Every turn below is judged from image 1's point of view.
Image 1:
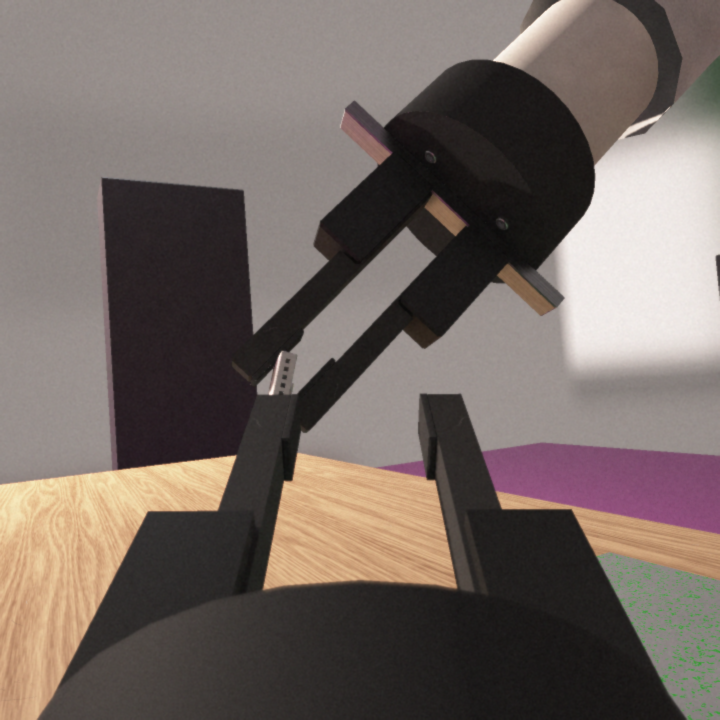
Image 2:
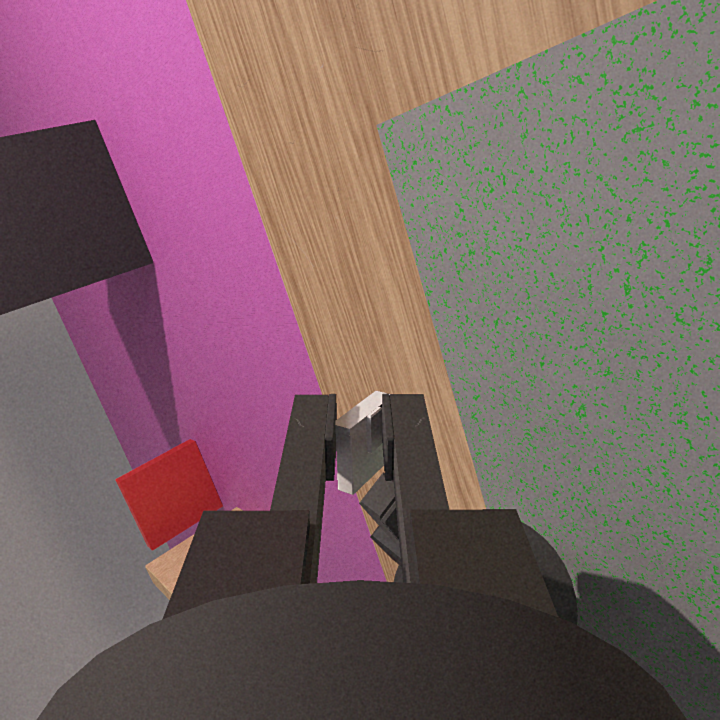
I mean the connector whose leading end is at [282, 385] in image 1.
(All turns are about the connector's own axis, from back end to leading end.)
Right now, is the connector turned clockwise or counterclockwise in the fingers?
Counterclockwise
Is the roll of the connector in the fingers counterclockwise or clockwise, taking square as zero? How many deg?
32° counterclockwise
